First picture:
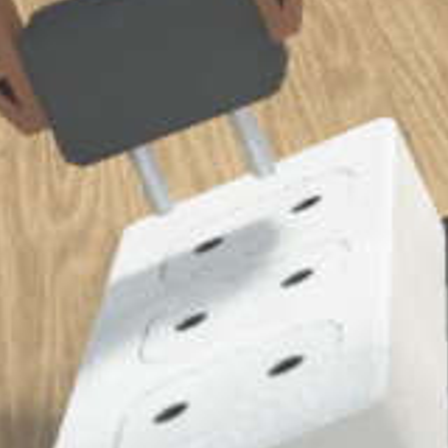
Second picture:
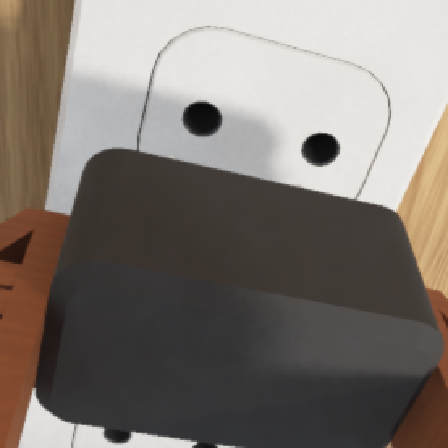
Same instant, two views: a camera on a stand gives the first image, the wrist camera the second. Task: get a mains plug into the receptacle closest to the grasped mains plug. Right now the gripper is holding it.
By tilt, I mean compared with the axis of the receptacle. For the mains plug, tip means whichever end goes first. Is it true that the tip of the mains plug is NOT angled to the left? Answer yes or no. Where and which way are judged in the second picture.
no

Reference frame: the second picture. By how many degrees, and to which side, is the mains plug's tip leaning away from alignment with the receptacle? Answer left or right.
2 degrees, left

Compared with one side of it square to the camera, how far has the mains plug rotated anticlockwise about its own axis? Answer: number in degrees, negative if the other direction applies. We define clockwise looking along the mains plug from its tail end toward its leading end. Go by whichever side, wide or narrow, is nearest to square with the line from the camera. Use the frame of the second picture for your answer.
-16

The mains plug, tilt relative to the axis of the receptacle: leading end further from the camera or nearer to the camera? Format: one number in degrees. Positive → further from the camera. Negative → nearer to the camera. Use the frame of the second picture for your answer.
-1

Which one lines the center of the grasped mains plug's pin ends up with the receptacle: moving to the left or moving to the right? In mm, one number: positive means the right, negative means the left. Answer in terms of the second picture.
4.3

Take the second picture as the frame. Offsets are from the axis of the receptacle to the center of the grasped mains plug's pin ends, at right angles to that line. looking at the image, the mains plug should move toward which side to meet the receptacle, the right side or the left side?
the right side

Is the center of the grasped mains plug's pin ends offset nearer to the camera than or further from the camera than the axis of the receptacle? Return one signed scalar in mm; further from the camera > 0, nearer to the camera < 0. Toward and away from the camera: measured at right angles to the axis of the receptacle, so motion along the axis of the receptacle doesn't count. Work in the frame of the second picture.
2.9
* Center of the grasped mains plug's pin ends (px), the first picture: [215, 194]
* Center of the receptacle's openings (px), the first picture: [257, 224]
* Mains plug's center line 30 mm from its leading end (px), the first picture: [148, 38]
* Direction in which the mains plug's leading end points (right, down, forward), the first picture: [0.38, 0.88, 0.29]
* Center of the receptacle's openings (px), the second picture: [262, 134]
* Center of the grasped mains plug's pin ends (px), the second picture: [232, 181]
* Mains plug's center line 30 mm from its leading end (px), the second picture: [236, 321]
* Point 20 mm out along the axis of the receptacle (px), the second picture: [262, 206]
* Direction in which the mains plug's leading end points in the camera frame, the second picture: [-0.04, -0.60, 0.80]
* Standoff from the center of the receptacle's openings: 9.1 mm
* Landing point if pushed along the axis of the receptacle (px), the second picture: [234, 150]
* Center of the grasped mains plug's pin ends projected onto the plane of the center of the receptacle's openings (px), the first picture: [238, 239]

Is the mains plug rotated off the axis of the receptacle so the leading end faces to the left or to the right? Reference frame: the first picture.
Left
